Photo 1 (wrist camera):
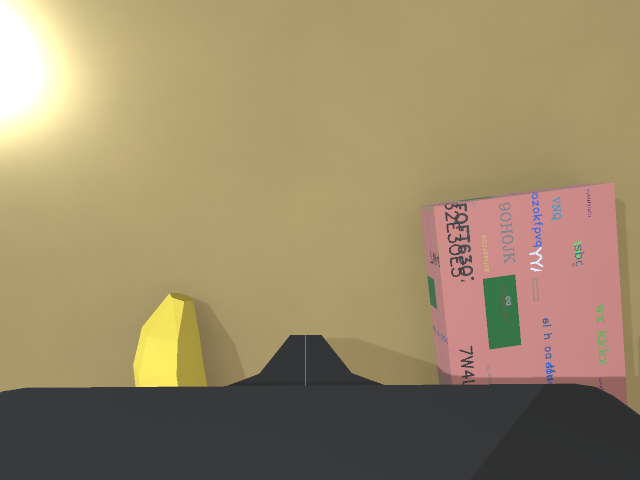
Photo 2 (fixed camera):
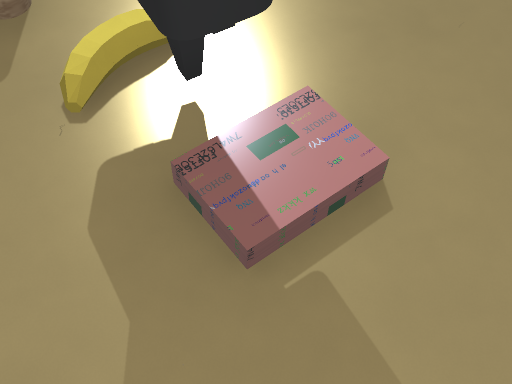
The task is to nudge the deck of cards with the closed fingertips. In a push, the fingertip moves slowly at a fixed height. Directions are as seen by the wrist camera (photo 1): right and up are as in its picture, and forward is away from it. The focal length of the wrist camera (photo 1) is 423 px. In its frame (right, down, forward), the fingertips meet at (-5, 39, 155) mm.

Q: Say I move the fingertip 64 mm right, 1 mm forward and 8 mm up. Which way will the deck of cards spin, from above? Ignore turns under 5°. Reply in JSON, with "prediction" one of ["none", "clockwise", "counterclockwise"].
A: {"prediction": "none"}

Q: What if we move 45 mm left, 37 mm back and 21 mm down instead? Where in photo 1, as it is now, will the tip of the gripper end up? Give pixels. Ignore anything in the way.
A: (140, 455)

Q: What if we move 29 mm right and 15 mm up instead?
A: (384, 306)

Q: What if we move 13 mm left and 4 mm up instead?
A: (270, 335)

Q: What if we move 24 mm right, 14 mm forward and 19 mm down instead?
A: (365, 385)

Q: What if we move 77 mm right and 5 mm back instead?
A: (522, 349)

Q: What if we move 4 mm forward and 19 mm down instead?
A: (306, 393)

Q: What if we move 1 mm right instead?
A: (309, 346)
